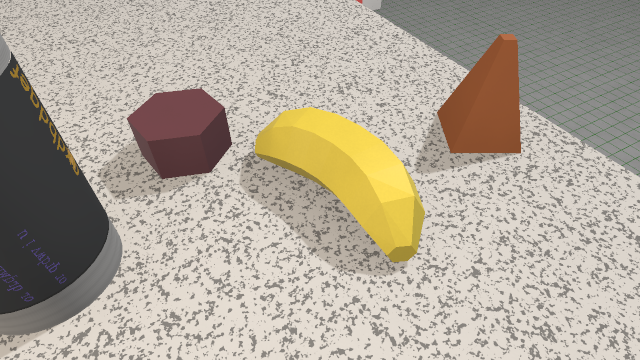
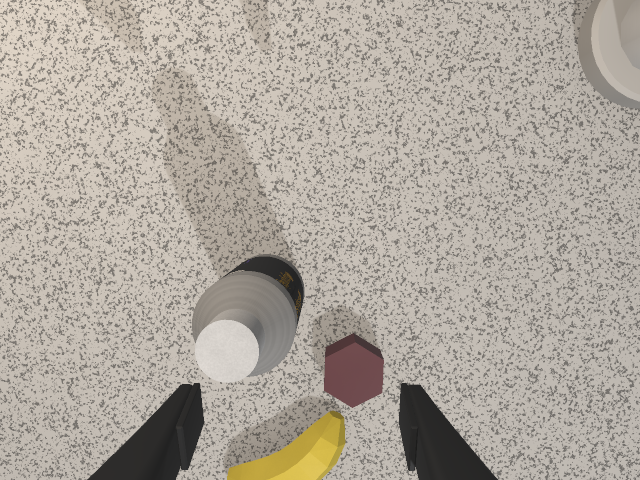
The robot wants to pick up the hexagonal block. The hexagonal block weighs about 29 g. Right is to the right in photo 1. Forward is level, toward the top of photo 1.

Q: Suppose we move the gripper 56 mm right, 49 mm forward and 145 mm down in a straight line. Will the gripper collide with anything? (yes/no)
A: no
